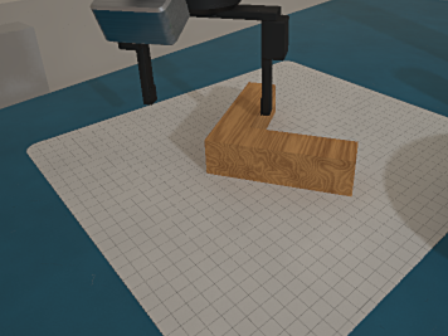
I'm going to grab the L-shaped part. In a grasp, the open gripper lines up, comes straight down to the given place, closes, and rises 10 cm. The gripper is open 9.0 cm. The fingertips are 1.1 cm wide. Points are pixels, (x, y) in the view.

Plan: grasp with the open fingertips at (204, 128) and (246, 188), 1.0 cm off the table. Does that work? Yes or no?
No
